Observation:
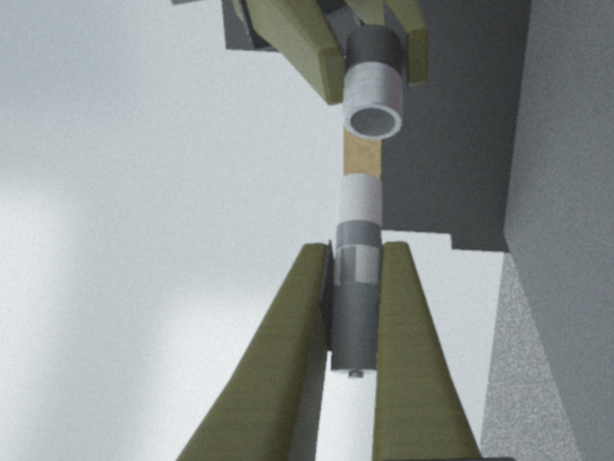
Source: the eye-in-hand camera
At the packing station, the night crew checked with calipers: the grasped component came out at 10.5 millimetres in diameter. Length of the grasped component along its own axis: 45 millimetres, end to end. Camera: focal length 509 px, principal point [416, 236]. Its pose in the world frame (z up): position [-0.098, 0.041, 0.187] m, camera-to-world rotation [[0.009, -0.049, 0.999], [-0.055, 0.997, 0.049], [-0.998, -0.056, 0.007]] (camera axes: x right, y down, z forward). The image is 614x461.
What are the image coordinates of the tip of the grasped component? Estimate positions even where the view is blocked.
[360, 182]

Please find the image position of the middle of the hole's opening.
[372, 122]

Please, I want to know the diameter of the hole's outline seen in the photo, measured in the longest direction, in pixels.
46

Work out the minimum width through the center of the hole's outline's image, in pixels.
29

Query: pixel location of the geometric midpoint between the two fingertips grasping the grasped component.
[358, 265]

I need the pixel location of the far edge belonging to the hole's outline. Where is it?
[372, 136]

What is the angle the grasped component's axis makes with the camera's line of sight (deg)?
63

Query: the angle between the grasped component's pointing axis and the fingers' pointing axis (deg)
28

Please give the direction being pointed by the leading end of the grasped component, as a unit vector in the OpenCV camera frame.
[-0.02, -0.93, 0.36]

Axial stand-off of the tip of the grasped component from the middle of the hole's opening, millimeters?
14.3 mm

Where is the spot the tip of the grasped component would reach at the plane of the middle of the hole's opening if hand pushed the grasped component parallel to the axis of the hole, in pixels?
[361, 133]

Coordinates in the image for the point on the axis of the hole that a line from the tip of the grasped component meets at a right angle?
[372, 172]

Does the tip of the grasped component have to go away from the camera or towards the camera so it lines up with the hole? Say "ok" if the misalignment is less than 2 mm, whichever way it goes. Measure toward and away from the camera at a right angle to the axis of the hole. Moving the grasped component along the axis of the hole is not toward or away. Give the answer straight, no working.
towards

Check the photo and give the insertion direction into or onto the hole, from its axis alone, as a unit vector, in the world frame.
[0.47, -0.88, 0.08]

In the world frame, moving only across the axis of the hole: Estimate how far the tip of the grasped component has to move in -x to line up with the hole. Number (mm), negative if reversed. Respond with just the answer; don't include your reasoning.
3.7

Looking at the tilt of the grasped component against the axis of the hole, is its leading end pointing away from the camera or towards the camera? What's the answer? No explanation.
towards

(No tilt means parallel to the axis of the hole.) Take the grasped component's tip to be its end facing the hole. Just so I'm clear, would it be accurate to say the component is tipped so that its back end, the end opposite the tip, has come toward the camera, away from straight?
No

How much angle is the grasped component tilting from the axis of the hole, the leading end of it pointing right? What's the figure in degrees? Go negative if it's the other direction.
0

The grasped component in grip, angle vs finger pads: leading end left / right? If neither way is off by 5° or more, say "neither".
neither

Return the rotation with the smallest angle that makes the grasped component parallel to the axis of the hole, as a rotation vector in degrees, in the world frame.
[0, 0, 4]

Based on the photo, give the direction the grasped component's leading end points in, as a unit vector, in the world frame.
[0.40, -0.91, 0.07]
